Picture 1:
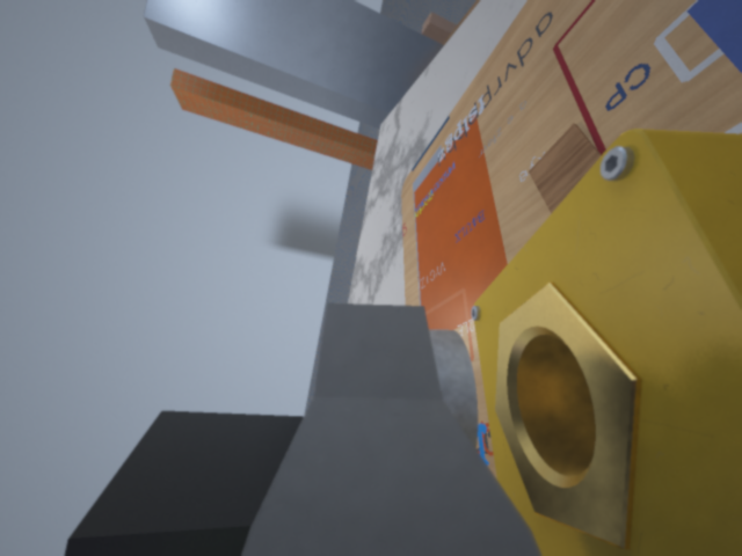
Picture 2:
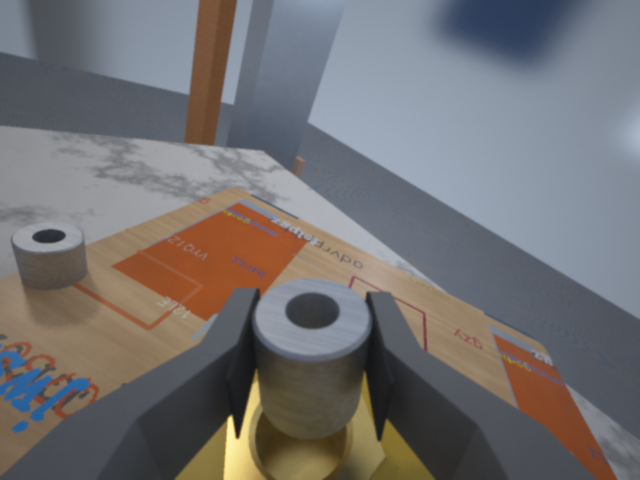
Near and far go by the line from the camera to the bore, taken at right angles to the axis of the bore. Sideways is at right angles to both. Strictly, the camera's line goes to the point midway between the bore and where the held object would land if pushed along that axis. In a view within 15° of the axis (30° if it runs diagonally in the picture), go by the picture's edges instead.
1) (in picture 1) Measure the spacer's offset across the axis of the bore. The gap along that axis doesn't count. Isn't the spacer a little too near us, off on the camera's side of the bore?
Yes

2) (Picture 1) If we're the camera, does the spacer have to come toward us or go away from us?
away from us

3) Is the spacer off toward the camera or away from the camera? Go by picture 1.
toward the camera
